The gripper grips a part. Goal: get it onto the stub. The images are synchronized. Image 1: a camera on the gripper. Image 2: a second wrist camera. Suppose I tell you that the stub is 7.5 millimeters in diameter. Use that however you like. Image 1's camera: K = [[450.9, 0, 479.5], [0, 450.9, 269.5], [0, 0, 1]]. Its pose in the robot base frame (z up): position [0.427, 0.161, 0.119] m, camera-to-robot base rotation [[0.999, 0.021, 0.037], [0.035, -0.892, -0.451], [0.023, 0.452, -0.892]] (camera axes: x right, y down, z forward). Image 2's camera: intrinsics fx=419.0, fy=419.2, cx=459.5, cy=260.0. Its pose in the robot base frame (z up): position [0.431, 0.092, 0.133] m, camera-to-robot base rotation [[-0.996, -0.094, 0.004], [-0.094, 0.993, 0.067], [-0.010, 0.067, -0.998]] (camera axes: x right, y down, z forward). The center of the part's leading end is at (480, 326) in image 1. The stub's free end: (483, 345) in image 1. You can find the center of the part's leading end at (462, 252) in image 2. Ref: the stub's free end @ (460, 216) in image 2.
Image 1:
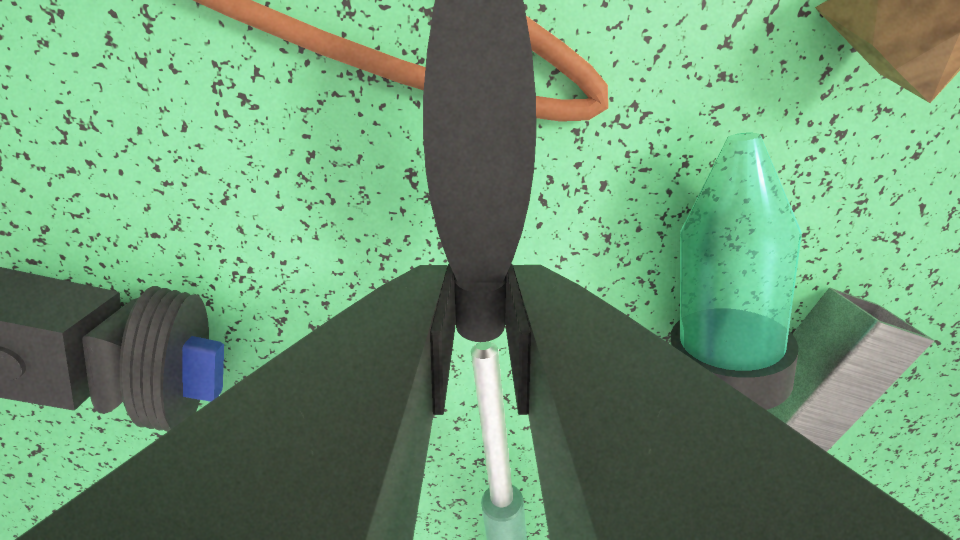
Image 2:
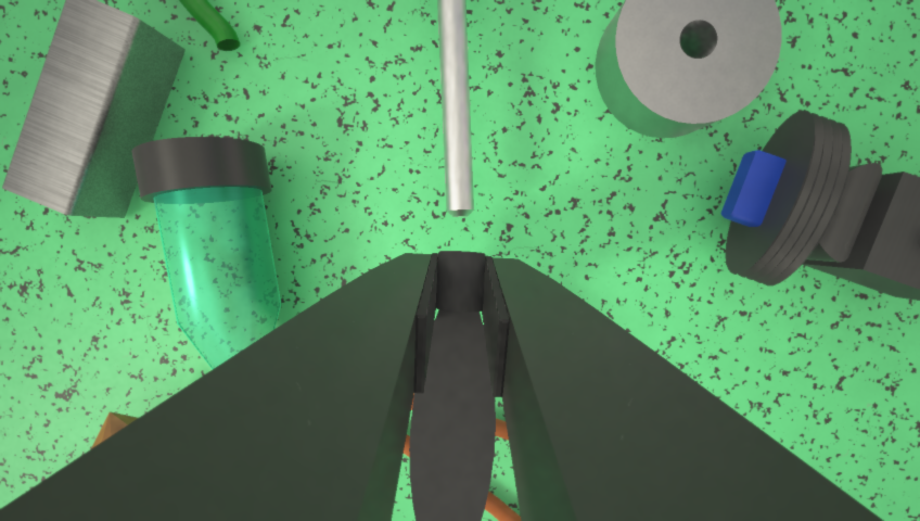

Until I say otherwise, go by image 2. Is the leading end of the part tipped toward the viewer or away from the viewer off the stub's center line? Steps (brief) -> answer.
Leading end at (462, 252)
50 mm back along its center line: (451, 447)
If it were straight, that would be at (469, 439)
The difference has a component of 9.5 px toward the viewer
At about 1.92 px/mm, that's 9.5 / 1.92 = 4.9 mm
Its tail end leans asin(4.9 / 50) = 6° that way, so its leading end points away from the viewer
Answer: Away
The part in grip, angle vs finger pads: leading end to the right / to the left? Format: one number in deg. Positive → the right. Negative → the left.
0
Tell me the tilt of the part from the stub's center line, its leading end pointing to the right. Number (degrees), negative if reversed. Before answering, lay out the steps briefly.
Leading end at (462, 252)
50 mm back along its center line: (451, 447)
If it were straight, that would be at (469, 439)
The difference has a component of 18.0 px to the left
At about 3.83 px/mm, that's 18.0 / 3.83 = 4.7 mm
Its tail end leans asin(4.7 / 50) = 5° that way, so its leading end points to the right
Answer: 5
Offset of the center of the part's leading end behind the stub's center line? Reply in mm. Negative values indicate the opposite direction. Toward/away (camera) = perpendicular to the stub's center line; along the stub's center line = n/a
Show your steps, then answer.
Image 2: leading end at (462, 252), stub at (460, 216)
Image 1: leading end at (480, 326), stub at (483, 345)
Let g be the gap along the axis, d the offset away from image 2's camera, and s the offset to the right in image 2
s ≈ 0.0 mm
In image 2 it looks 9.2 mm out along the axis: 1.0 g + 0.04 d = 9.2
In image 1 it looks 4.7 mm out along the axis: 0.81 g + 0.59 d + 0.03 s = 4.7
Solving: g = 9.4 mm, d = -4.9 mm
Answer: -4.9
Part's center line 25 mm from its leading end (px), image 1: (480, 238)
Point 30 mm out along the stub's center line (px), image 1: (471, 243)
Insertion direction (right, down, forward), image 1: [0.10, 0.89, 0.45]
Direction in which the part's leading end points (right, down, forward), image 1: [0.00, 0.84, 0.54]
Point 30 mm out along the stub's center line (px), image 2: (465, 326)
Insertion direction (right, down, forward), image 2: [-0.04, -1.00, -0.07]
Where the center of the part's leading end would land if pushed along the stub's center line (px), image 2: (460, 215)
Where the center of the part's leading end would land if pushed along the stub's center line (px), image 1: (484, 356)
